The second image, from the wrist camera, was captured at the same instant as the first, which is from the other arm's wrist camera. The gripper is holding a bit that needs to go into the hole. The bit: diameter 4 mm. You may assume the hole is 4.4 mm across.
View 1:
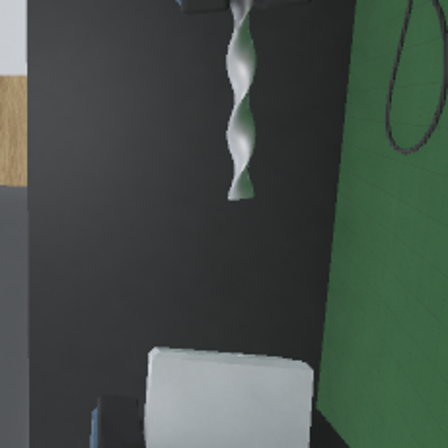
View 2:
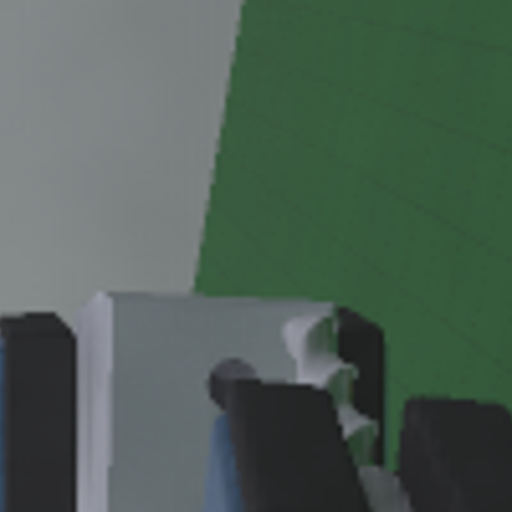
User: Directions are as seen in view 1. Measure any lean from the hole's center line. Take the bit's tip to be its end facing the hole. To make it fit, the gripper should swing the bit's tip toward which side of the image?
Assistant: Left
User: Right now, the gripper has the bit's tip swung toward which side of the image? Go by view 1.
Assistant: Right
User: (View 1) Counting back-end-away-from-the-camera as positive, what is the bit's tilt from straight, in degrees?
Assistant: -24 degrees
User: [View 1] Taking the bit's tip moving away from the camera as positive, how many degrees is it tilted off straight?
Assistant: 24°
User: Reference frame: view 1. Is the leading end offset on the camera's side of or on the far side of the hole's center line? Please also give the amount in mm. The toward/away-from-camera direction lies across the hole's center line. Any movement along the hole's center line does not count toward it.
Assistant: 2.7 mm to the far side
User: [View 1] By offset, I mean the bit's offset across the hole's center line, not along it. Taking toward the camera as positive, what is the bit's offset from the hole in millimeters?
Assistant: -2.7 mm
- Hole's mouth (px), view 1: (228, 353)
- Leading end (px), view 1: (241, 197)
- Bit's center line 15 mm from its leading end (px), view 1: (241, 92)
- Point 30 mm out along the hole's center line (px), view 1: (242, 144)
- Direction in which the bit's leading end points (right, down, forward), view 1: [0.08, 0.93, 0.35]
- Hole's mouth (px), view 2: (234, 386)
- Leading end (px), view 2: (311, 327)
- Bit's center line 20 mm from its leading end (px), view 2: (346, 432)
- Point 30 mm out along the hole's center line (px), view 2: (327, 356)
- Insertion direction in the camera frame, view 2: [-0.11, 0.23, 0.97]
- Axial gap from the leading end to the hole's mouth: 22.9 mm
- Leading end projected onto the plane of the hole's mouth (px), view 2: (242, 353)
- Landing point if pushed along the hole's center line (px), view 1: (230, 353)
